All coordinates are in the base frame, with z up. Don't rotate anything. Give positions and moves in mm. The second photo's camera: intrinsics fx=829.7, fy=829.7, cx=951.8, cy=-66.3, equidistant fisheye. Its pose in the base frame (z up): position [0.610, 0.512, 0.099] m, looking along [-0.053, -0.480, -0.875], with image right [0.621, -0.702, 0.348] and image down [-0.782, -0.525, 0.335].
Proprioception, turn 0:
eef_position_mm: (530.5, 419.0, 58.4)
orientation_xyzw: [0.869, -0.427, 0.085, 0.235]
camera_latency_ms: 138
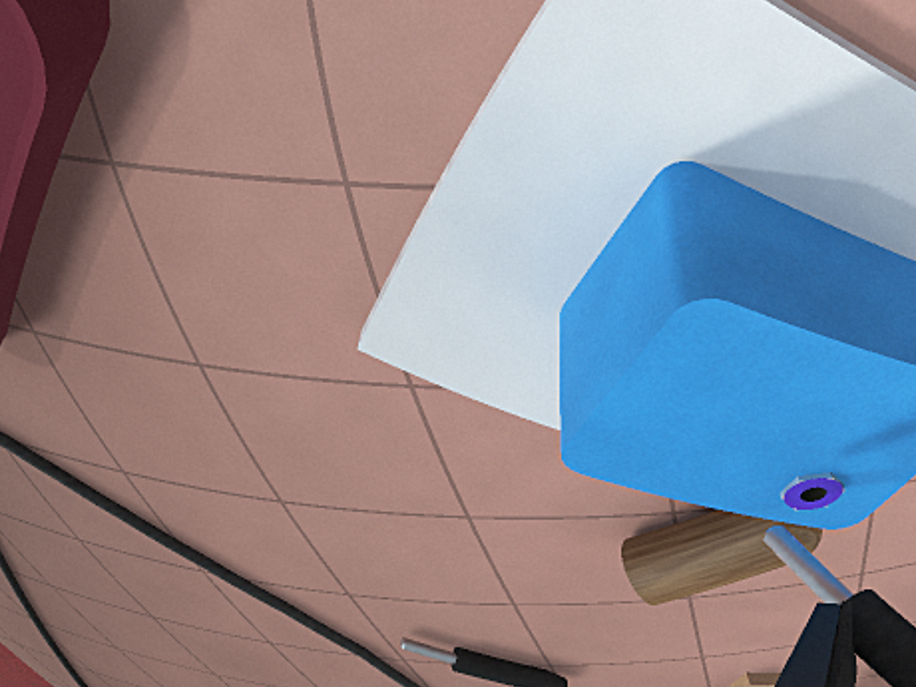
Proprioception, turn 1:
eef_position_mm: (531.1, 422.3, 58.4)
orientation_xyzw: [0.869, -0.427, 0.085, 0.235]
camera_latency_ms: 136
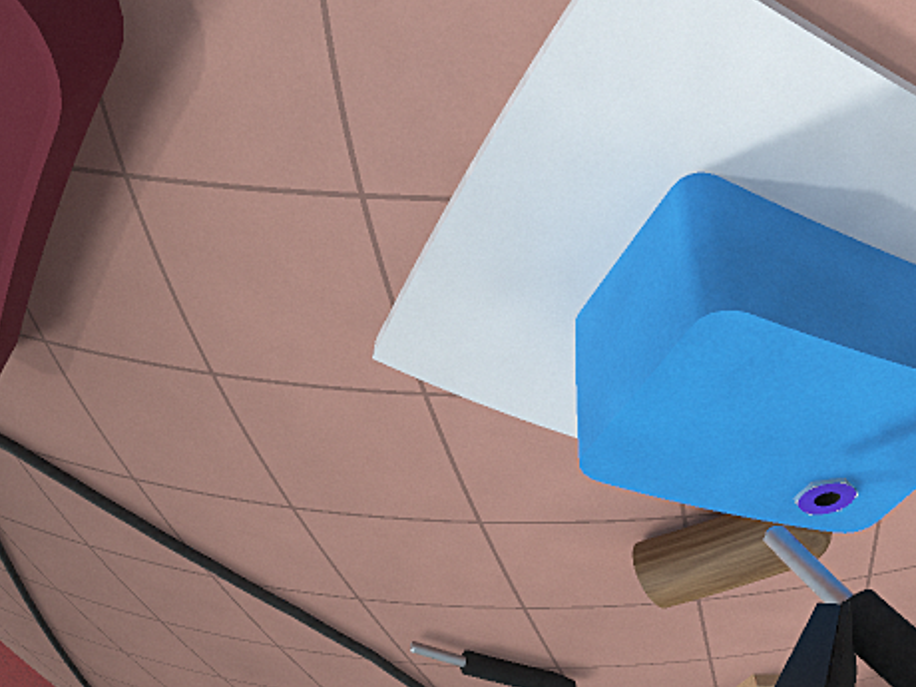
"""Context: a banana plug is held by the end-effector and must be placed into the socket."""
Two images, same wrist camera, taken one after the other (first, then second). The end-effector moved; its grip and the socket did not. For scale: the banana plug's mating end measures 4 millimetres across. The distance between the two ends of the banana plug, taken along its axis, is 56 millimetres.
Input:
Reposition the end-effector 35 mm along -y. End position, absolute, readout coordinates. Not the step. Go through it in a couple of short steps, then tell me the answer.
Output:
Now at (531.1, 422.3, 58.4)
Move by (0.0, -35.0, 0.0)
x: 531.1 + 0.0 = 531.1
y: 422.3 - 35.0 = 387.3
z: 58.4 + 0.0 = 58.4
So: (531.1, 387.3, 58.4)

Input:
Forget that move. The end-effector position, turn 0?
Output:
(530.5, 419.0, 58.4)
